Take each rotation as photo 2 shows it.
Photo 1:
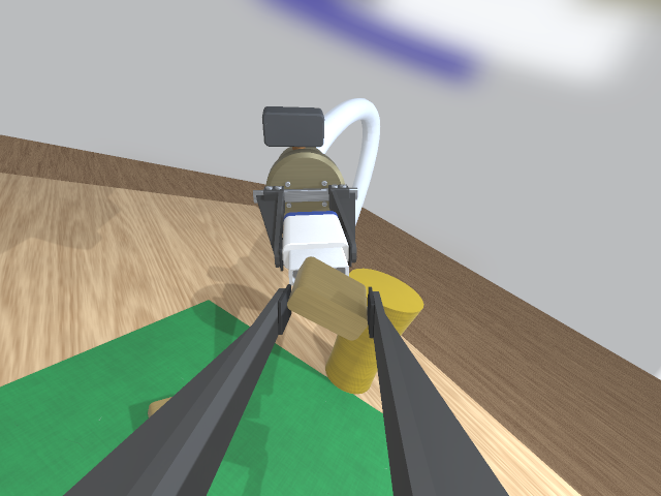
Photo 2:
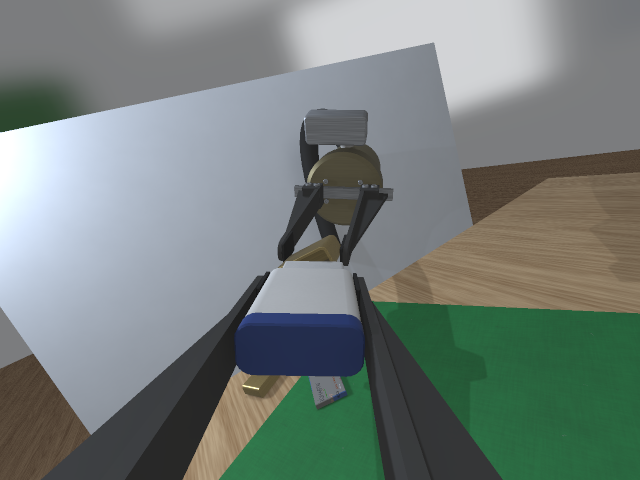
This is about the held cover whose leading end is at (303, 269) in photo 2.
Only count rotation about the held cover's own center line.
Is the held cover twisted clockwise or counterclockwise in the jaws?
Counterclockwise
